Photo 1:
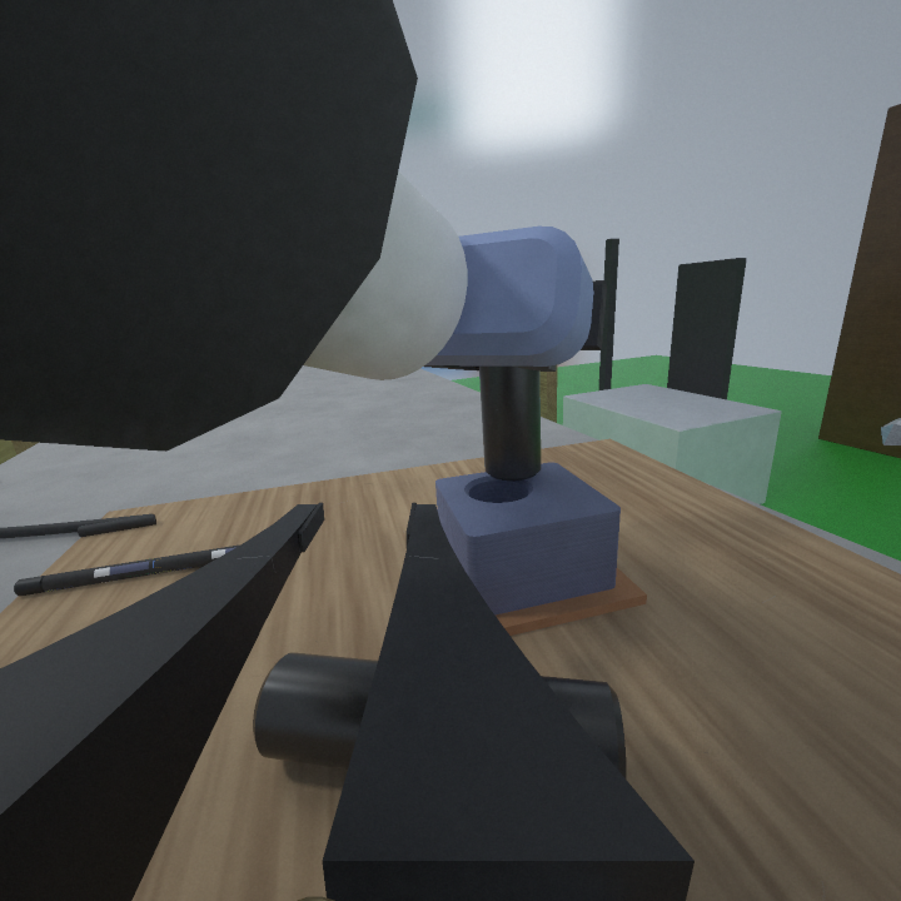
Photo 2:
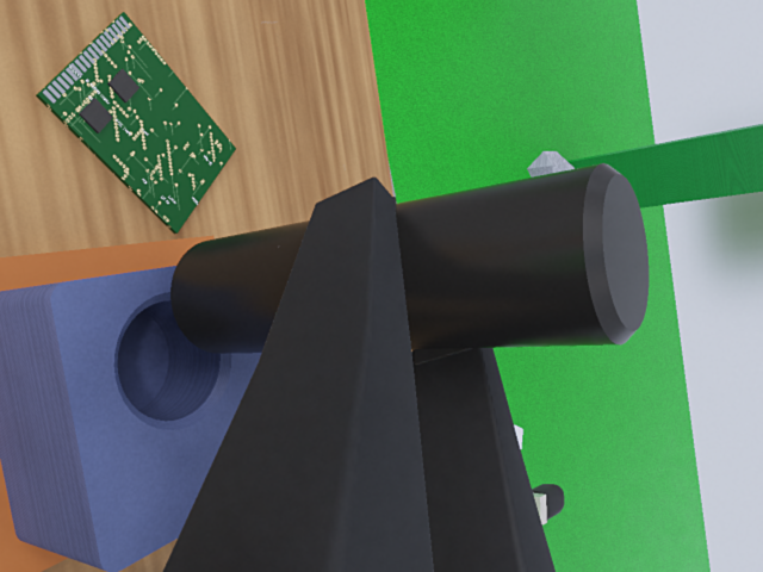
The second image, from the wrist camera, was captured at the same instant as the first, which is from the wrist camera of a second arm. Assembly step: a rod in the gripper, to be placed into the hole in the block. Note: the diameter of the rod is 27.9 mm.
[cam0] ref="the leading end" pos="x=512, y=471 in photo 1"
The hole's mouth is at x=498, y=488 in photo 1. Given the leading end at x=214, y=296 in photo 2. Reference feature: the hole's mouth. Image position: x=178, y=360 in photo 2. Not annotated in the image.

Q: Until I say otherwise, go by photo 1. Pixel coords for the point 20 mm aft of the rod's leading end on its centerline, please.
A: x=511, y=433
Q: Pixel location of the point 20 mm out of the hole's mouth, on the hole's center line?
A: x=497, y=447
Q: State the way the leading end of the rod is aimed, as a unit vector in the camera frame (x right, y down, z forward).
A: [0.08, 0.95, 0.31]
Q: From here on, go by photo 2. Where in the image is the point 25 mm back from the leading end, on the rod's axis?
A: x=286, y=289
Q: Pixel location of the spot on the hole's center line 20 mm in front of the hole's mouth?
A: x=235, y=359
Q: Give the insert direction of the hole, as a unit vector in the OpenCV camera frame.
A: [-0.81, 0.07, 0.58]
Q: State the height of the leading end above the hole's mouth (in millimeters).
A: 1.6
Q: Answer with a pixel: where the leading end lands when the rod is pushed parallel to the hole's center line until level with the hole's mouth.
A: x=210, y=297
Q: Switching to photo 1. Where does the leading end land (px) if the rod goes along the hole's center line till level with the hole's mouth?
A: x=513, y=474
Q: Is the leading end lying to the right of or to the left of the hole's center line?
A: right
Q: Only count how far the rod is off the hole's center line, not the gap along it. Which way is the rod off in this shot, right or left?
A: It's off to the right.
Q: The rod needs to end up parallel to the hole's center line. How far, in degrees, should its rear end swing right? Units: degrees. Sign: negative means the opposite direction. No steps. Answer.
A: 1.1
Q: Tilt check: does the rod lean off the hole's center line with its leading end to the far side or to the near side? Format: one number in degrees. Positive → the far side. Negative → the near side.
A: -0.2
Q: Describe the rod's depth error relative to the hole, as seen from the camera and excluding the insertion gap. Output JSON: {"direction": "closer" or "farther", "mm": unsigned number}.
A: {"direction": "farther", "mm": 16.3}
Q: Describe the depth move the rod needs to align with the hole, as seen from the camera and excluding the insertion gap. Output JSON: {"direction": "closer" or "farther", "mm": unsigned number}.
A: {"direction": "closer", "mm": 16.3}
